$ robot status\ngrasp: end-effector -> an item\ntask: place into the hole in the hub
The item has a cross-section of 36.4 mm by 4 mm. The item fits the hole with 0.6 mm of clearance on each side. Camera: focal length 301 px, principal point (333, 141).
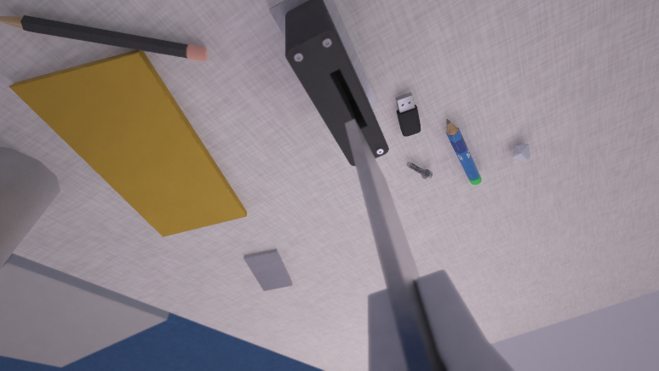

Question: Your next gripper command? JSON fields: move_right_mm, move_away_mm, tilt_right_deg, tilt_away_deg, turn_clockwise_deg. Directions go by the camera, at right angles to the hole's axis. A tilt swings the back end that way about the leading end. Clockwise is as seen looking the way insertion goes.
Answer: {"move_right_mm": 0.0, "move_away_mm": 0.0, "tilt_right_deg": 1, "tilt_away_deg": 0, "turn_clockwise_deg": 0}
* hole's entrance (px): (349, 101)
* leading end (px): (366, 153)
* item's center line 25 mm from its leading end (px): (381, 201)
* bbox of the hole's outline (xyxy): [329, 69, 367, 129]
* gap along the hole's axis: 40.8 mm
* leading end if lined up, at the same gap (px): (366, 153)
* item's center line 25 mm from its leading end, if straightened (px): (382, 200)
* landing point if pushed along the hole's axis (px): (349, 101)
